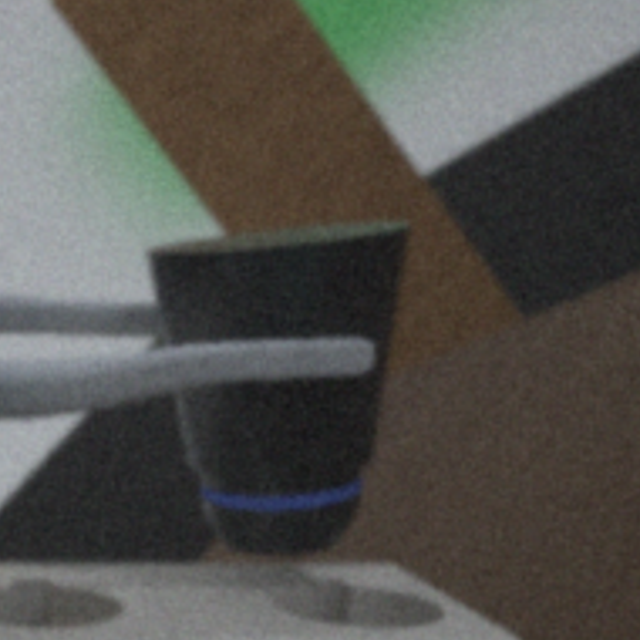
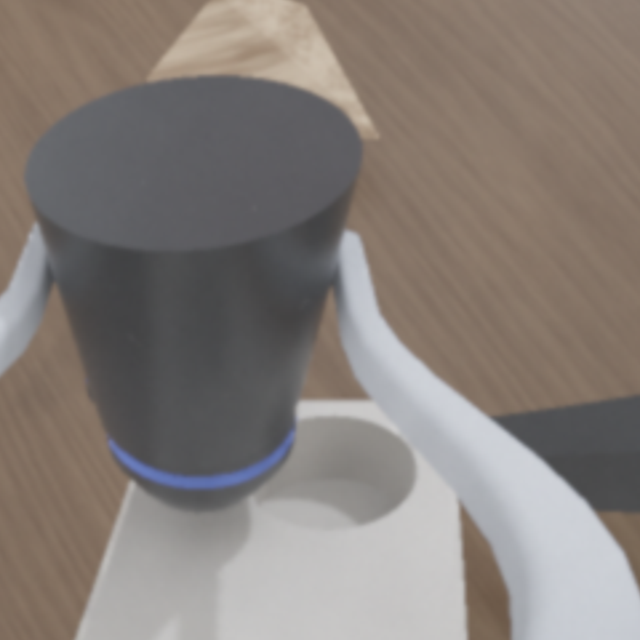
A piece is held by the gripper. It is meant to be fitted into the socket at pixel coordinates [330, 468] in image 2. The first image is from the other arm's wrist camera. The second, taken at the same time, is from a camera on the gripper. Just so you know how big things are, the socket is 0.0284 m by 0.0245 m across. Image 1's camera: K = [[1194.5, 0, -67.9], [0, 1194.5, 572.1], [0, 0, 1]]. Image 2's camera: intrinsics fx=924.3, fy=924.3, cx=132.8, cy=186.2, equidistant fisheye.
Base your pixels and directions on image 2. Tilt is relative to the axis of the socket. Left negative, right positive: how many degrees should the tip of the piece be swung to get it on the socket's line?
4°
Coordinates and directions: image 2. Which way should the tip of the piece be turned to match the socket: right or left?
Right
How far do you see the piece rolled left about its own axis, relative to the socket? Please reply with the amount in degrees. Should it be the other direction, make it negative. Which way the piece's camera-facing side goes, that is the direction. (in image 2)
24
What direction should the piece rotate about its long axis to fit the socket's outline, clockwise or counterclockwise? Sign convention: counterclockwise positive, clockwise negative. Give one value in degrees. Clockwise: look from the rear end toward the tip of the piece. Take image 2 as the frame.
24
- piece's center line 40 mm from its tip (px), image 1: (274, 284)
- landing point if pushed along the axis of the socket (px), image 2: (204, 495)
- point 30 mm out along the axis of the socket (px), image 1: (373, 401)
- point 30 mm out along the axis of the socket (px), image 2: (331, 284)
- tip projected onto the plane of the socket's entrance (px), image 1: (279, 578)
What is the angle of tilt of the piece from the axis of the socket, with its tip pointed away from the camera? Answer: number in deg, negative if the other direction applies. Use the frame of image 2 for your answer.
7
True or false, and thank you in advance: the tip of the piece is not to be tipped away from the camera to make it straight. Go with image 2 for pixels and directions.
True
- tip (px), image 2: (201, 459)
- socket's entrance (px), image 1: (355, 605)
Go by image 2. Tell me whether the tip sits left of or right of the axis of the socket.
left
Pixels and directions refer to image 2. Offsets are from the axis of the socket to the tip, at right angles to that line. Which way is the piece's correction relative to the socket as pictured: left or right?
Right
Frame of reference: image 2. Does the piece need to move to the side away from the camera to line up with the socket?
Yes
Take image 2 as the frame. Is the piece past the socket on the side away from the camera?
No
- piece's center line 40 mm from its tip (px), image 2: (197, 204)
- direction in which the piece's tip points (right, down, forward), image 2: [0.05, 0.86, 0.52]
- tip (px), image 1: (282, 538)
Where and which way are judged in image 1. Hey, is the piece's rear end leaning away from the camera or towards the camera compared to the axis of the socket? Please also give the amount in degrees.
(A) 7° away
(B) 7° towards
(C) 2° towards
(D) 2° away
B
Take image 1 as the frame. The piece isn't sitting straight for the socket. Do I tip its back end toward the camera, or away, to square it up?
Away
